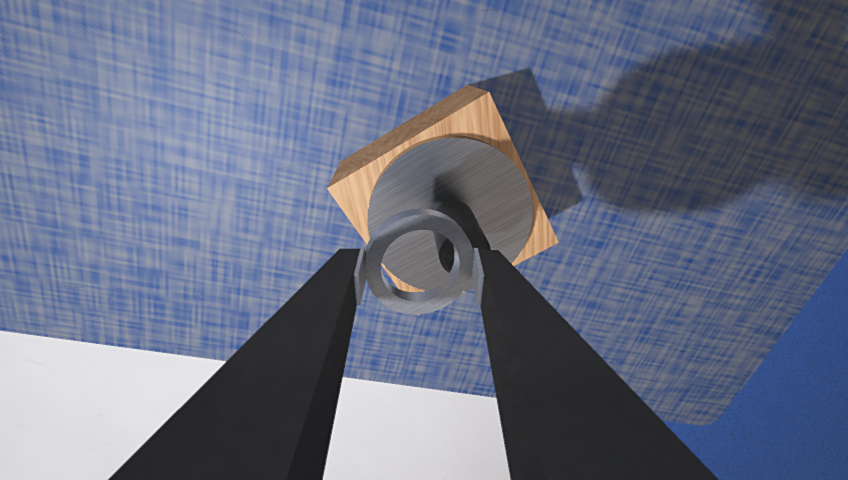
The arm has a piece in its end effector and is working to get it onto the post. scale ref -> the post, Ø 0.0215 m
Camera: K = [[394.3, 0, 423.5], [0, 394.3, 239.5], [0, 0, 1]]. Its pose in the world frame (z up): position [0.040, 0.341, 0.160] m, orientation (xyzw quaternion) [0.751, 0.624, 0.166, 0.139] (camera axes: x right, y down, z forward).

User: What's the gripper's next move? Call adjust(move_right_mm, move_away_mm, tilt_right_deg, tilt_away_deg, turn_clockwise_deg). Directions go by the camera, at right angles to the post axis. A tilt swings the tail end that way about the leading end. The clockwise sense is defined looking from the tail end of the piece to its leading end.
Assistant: adjust(17.7, 14.0, -6, 1, 0)
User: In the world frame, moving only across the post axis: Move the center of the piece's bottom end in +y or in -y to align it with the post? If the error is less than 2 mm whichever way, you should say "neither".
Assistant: +y
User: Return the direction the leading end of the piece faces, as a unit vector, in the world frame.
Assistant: [0.02, -0.10, -0.99]
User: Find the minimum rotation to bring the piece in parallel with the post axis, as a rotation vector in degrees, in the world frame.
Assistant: [6, 1, 0]
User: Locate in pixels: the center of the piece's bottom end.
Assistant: (417, 258)
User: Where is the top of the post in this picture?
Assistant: (465, 256)
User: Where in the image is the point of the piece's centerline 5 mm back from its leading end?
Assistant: (420, 265)
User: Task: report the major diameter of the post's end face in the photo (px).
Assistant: 43
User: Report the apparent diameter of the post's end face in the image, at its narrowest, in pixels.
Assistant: 37
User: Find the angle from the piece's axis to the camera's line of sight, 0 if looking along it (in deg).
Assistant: 26
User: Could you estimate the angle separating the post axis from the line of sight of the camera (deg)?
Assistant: 29
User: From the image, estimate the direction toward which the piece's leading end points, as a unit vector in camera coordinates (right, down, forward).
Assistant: [-0.17, -0.38, 0.91]
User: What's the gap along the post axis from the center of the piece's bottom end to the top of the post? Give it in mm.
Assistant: 18.4 mm
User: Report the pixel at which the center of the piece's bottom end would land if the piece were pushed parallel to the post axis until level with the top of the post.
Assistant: (414, 237)
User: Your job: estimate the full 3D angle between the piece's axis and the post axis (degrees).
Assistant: 6
